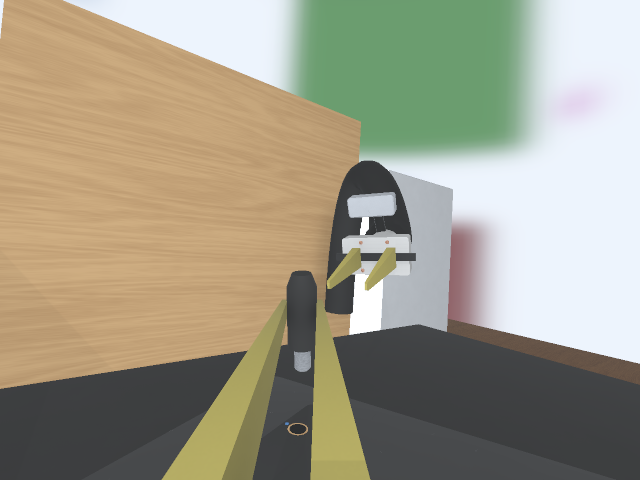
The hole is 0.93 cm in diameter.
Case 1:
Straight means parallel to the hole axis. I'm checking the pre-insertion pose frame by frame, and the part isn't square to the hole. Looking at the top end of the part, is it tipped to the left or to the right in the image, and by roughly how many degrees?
To the left, about 4°
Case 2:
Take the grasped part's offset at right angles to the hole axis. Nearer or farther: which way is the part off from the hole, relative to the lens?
Nearer
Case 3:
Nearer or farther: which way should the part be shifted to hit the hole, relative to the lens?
Farther
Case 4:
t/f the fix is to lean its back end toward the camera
false
